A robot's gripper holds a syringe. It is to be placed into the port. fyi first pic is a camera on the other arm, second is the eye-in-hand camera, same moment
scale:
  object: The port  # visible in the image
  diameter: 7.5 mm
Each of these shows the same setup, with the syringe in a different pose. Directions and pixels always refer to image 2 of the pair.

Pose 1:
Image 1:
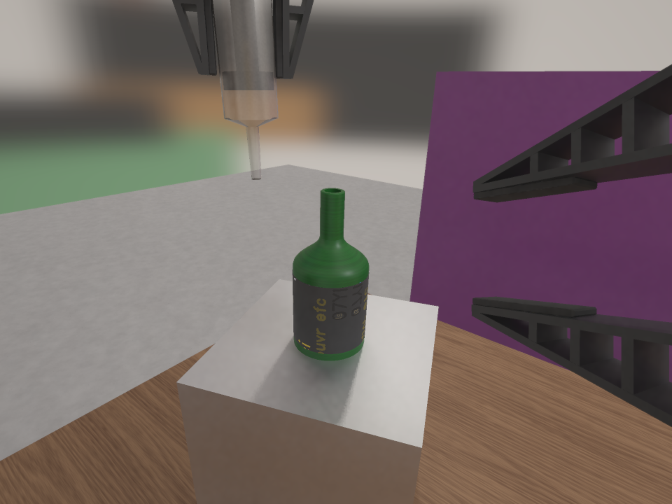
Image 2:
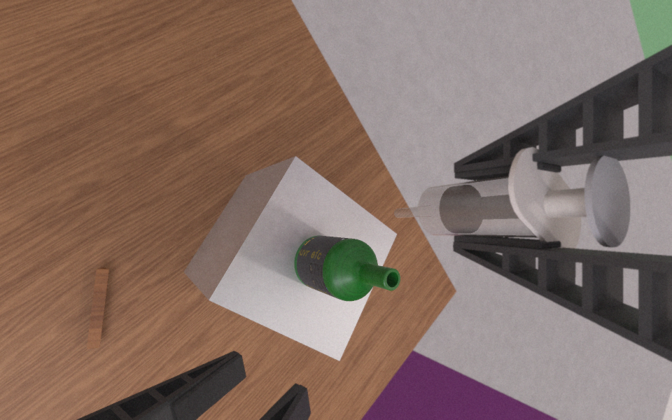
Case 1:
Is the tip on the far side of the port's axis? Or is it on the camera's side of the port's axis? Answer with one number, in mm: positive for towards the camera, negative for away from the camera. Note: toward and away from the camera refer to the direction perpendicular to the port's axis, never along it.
6.8
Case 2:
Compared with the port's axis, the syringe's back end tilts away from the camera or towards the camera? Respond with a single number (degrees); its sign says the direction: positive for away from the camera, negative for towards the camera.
0
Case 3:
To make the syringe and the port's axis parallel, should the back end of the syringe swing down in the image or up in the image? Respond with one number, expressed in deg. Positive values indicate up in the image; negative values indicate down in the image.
-2

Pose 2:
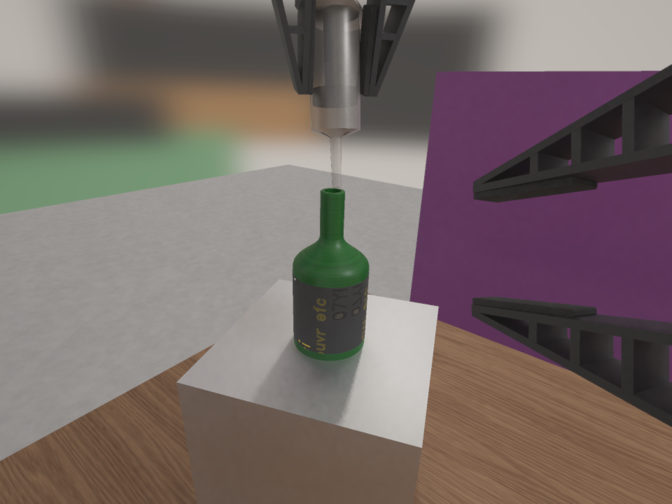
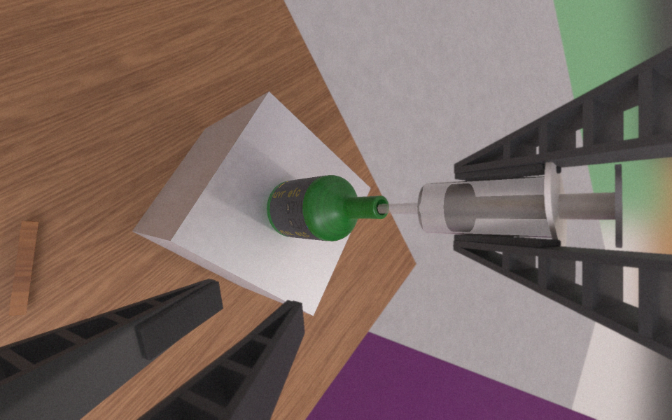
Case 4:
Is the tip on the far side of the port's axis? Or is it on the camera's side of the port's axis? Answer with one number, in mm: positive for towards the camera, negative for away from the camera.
3.7
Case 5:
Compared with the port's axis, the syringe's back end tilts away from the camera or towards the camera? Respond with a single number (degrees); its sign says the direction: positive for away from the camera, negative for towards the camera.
10
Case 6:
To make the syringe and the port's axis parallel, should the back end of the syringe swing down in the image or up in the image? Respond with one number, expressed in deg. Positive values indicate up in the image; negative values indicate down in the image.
0
